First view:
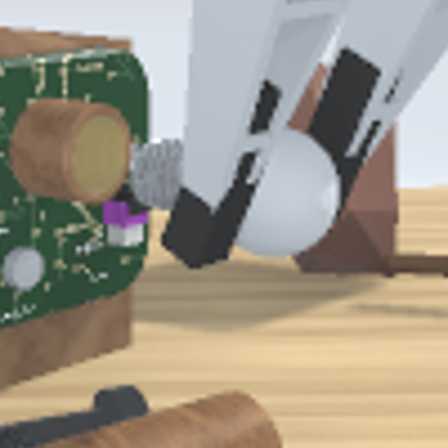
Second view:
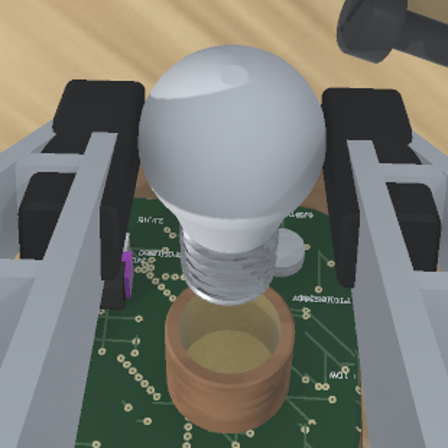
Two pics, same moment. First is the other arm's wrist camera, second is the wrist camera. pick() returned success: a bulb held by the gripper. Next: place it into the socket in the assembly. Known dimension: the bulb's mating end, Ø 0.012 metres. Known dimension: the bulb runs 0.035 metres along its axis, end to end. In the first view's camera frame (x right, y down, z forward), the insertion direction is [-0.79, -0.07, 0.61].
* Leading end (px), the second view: x=228, y=267
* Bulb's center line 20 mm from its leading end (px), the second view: x=231, y=167
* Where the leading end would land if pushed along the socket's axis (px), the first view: x=101, y=164
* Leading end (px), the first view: x=153, y=172
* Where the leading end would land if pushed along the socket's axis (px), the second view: x=226, y=316
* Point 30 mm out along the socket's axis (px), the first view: x=238, y=176
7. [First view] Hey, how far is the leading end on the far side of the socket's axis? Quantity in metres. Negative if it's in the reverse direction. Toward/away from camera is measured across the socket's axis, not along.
+0.001
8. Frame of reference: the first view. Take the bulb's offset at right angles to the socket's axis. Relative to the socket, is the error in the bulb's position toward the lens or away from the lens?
Away from the lens
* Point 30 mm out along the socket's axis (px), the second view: x=234, y=188
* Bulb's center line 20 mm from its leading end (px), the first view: x=248, y=187
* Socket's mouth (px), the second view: x=229, y=327
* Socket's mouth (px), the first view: x=100, y=154
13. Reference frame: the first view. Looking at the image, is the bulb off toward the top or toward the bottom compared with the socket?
It's off toward the bottom of the image.
